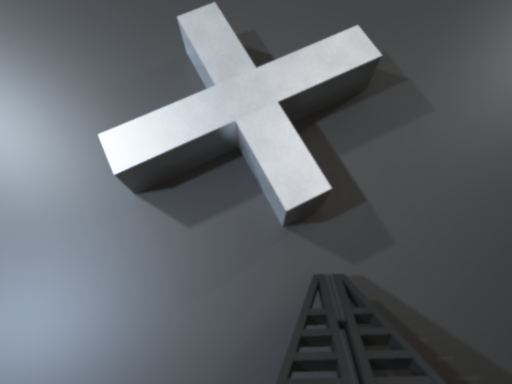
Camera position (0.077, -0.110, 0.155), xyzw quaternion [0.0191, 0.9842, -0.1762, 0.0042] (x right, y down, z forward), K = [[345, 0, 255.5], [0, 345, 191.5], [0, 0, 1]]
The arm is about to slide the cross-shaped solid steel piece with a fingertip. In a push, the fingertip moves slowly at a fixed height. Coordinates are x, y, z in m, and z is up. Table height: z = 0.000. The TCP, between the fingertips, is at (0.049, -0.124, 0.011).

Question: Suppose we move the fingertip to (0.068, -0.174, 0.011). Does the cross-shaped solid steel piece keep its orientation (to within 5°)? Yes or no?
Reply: Yes

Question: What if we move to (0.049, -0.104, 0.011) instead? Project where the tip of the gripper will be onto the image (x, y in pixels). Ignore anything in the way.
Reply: (334, 331)

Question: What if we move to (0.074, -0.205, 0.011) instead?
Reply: (258, 111)

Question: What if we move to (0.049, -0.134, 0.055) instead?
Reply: (351, 230)
